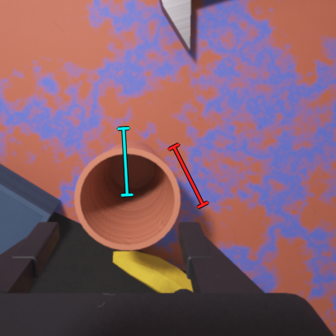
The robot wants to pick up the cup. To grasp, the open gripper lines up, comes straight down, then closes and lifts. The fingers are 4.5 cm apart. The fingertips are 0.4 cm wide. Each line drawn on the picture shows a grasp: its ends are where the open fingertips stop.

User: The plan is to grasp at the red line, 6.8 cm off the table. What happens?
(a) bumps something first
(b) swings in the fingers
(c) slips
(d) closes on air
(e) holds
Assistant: d
